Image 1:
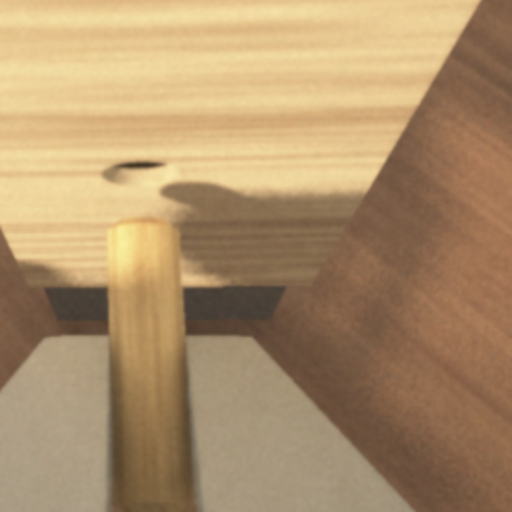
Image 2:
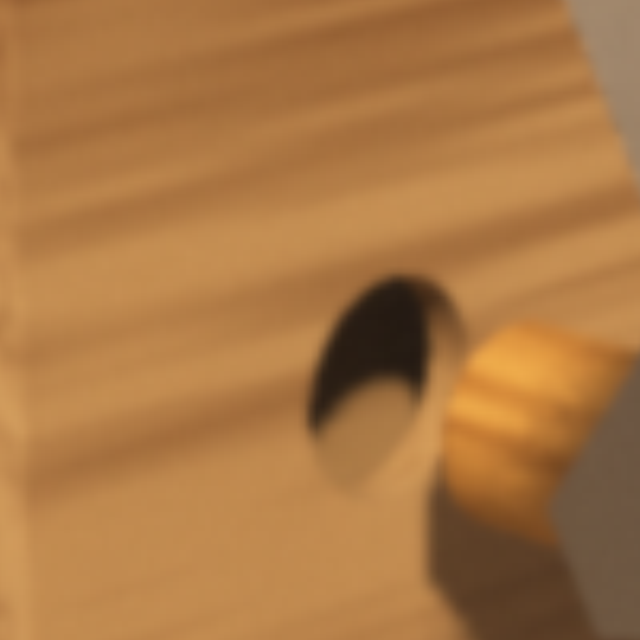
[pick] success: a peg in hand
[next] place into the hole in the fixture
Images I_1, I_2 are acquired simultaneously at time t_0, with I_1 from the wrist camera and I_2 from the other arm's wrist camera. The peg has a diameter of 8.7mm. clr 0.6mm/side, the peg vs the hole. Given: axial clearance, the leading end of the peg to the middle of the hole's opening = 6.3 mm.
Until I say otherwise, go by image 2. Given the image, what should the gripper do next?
It's lined up and straight, so slide it straight in.
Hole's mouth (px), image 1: [140, 174]
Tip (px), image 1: [142, 224]
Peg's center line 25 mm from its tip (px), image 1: [152, 453]
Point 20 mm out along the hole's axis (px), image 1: [147, 343]
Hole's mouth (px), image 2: [389, 388]
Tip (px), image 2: [496, 417]
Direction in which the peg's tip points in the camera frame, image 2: [-0.68, -0.33, 0.66]
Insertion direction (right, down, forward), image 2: [-0.68, -0.33, 0.66]
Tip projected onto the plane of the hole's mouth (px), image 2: [389, 385]
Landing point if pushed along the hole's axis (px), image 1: [140, 173]

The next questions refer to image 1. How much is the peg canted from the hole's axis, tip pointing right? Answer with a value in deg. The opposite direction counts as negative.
0
